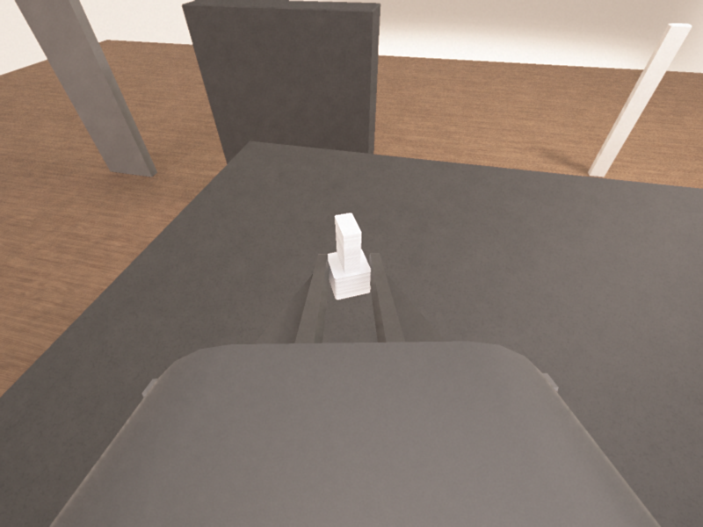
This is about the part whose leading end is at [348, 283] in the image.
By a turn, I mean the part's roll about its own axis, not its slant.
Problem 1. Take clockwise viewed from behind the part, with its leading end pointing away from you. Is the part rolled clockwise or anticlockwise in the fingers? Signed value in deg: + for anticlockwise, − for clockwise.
15
